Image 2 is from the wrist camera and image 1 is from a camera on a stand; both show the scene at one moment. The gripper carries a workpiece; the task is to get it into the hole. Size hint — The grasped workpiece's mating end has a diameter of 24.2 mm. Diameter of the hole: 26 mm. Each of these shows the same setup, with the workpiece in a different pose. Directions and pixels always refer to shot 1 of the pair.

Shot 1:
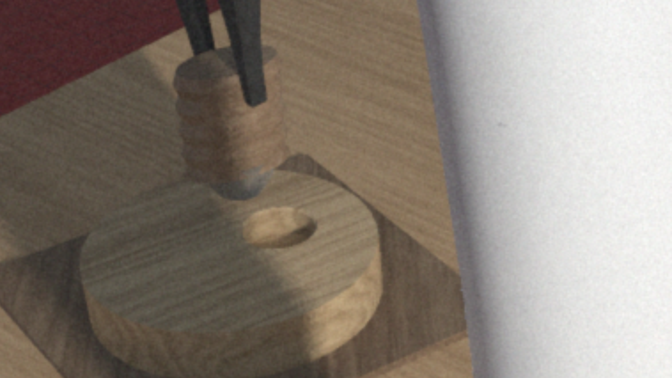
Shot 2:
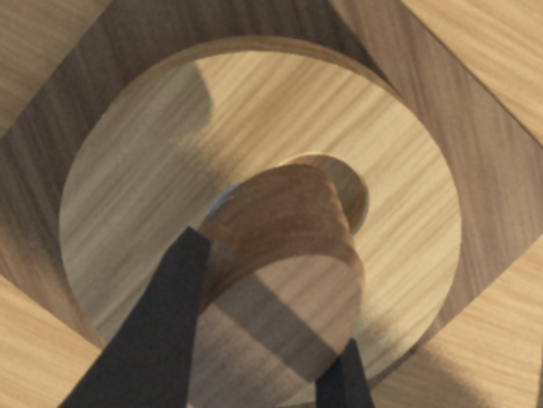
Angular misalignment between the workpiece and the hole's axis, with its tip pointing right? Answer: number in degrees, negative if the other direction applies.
-2

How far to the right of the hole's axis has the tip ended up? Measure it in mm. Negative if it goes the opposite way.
-12
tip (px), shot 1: (240, 189)
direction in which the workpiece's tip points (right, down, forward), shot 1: [-0.02, 0.83, 0.56]

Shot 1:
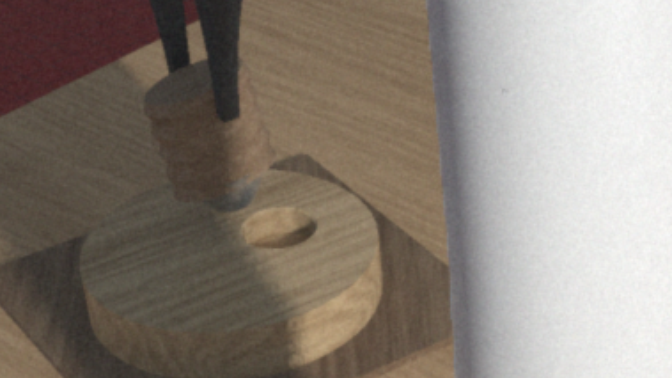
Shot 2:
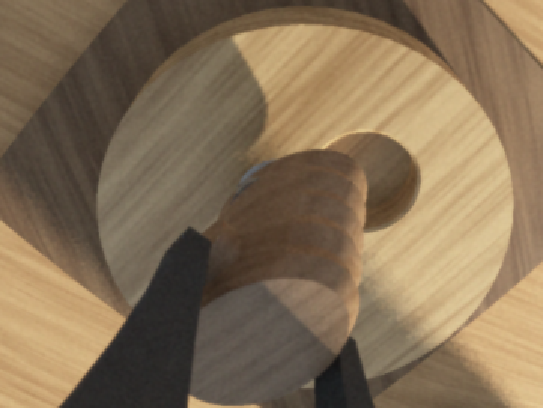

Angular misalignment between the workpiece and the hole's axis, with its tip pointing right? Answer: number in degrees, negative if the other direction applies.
8

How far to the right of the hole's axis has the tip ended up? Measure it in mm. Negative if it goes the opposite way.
-15
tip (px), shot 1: (233, 198)
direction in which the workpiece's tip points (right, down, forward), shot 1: [0.14, 0.77, 0.62]

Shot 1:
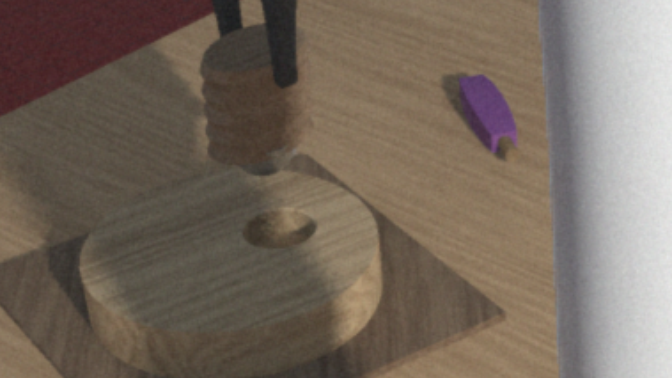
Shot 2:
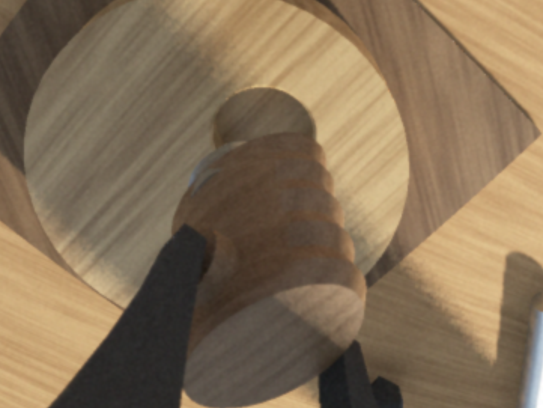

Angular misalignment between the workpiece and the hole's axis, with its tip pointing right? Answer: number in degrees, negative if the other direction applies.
-3

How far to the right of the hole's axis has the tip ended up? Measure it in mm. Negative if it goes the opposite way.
-3
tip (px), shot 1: (262, 160)
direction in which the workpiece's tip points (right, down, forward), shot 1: [-0.09, 0.69, 0.72]

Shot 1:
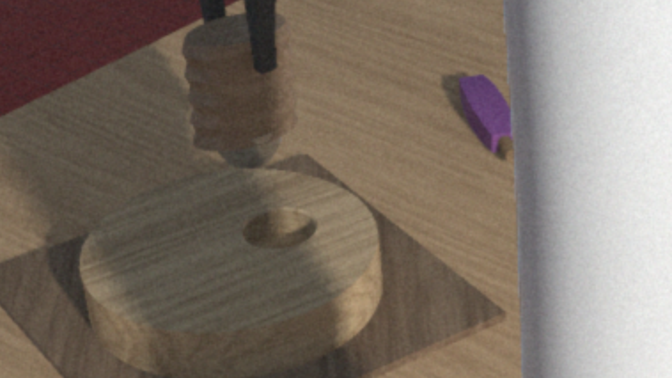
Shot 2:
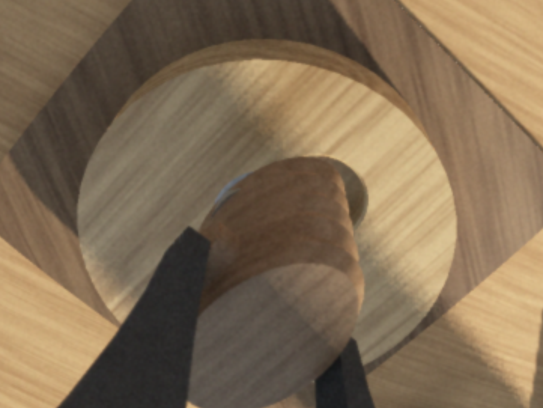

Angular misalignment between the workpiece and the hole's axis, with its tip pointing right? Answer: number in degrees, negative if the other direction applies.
-1

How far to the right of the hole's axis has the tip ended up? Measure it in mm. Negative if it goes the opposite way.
-7
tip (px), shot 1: (249, 157)
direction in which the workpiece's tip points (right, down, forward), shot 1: [-0.02, 0.83, 0.56]
